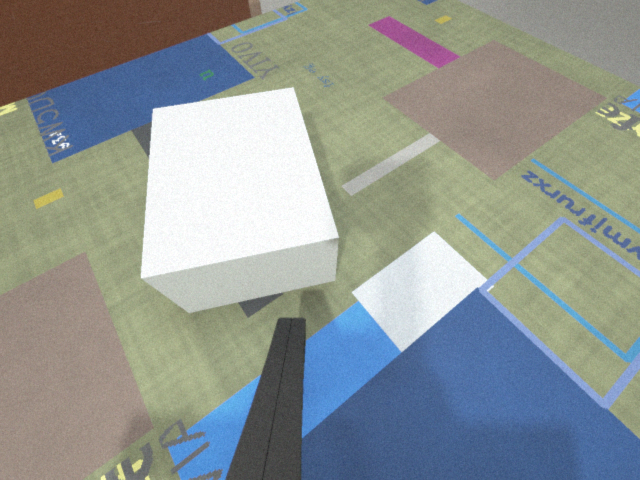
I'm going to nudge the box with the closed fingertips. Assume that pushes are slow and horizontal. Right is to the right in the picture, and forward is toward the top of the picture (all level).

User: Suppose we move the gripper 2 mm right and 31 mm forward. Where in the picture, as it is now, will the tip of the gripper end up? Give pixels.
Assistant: [302, 236]

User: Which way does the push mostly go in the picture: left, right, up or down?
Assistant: up

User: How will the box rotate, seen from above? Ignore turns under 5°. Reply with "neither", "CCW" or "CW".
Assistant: CCW

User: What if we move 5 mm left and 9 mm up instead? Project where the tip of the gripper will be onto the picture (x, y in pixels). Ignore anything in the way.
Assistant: [272, 317]

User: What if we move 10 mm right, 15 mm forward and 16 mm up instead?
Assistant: [324, 258]

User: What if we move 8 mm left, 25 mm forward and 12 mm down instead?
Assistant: [277, 268]

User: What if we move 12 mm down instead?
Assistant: [296, 334]
